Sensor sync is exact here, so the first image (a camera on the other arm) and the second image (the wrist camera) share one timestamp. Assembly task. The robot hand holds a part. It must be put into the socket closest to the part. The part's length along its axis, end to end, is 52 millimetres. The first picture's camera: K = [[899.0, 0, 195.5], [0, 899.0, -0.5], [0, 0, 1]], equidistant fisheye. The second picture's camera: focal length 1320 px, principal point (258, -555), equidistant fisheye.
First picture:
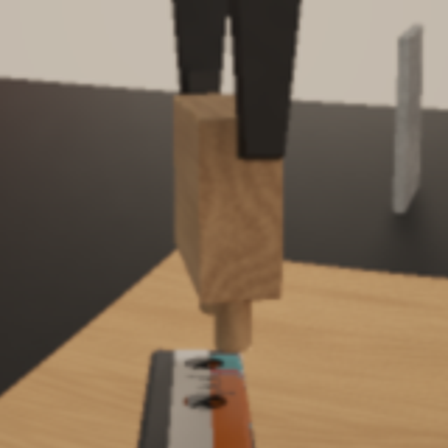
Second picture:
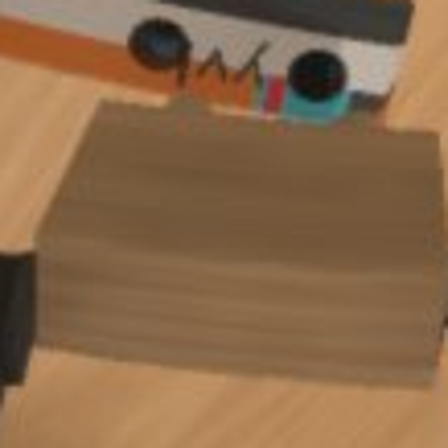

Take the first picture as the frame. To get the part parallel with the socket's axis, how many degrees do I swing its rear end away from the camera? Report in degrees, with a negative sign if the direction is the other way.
+3.3
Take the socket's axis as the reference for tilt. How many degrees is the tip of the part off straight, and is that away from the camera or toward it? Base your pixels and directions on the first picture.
3.3°, away from the camera
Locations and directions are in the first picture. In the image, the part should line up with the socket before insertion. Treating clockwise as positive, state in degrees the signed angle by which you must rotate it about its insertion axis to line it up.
+7.5°
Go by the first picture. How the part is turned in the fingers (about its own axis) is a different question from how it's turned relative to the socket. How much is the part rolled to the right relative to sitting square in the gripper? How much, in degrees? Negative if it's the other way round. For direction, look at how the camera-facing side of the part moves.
-4.2
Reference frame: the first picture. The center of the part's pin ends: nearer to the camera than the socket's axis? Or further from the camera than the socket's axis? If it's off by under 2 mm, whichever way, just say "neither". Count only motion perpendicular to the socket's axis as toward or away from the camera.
Further
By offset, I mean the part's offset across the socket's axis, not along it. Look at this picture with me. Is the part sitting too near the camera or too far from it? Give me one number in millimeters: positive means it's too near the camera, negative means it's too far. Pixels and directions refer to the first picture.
-6.5 mm
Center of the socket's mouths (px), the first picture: (204, 381)
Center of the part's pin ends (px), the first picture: (223, 327)
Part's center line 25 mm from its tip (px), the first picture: (223, 224)
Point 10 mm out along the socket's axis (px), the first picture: (204, 340)
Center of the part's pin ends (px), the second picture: (271, 125)
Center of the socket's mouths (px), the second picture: (238, 61)
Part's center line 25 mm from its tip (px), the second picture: (257, 206)
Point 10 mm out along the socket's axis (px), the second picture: (235, 89)
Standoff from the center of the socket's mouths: 11.1 mm
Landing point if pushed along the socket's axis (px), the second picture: (273, 93)
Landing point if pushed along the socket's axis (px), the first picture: (223, 371)
